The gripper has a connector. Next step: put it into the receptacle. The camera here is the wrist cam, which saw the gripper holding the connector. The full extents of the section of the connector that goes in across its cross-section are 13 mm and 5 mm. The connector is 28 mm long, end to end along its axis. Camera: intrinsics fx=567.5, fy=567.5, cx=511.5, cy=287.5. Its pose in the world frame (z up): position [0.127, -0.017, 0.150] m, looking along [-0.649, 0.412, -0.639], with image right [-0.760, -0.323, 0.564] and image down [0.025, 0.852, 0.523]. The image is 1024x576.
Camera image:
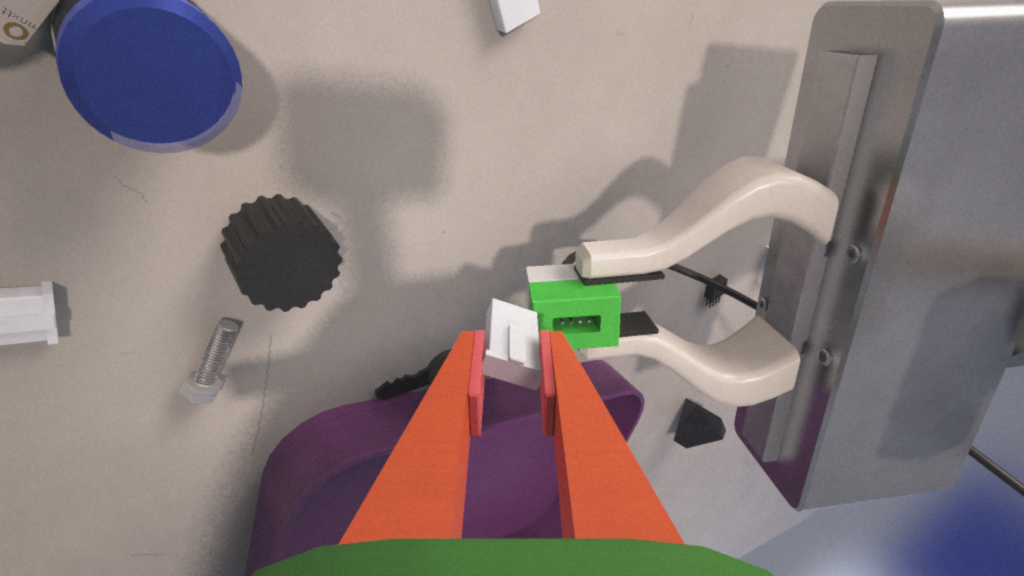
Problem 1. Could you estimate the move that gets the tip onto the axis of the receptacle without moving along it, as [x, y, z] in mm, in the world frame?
[-15.7, -1.2, 10.4]

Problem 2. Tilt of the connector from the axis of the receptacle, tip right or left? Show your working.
Tip at (511,312)
20 mm back along its center line: (511,353)
If it were straight, that would be at (515,352)
The difference has a component of 4.2 px left
At about 4.12 px/mm, that's 4.2 / 4.12 = 1.0 mm
Its back end leans asin(1.0 / 20) = 3° that way, so its tip points right
Answer: right

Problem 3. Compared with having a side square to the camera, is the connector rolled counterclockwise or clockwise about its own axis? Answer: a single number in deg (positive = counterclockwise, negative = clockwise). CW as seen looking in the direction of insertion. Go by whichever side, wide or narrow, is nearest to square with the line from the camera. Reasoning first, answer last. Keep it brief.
Across its tip, its midline runs from (489,305) to (533,319)
Square to the camera, that would run from (488,312) to (535,312)
So it's rolled about 21° clockwise
Answer: -21

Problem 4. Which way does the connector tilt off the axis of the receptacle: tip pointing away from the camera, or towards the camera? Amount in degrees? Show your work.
Tip at (511,312)
20 mm back along its center line: (511,353)
If it were straight, that would be at (515,352)
The difference has a component of 0.6 px away from the camera
At about 3.48 px/mm, that's 0.6 / 3.48 = 0.2 mm
Its back end leans asin(0.2 / 20) = 1° that way, so its tip points towards the camera
Answer: towards, 1°

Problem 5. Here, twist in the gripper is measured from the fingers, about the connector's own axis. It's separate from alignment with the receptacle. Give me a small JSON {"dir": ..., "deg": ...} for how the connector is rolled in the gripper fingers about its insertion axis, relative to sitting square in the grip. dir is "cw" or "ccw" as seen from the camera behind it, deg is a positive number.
{"dir": "cw", "deg": 21}

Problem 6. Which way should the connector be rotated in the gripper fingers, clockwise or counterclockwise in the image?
Counterclockwise

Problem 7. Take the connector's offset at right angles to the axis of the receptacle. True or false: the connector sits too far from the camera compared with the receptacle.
False

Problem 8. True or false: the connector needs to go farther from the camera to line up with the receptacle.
True

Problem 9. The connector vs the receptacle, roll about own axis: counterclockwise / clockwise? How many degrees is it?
clockwise, 23°

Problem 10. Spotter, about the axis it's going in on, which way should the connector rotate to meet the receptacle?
Counterclockwise

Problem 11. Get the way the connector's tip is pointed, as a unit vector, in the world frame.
[-0.59, -0.03, -0.81]
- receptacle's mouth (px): (576,325)
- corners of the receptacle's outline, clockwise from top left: (552,318), (600,314), (600,331), (552,335)
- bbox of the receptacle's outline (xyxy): [552, 314, 600, 335]
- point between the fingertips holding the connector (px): (512,349)
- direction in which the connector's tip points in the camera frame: [0.00, -0.47, 0.88]

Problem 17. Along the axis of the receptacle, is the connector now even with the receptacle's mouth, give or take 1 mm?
yes
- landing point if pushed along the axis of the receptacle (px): (511,310)
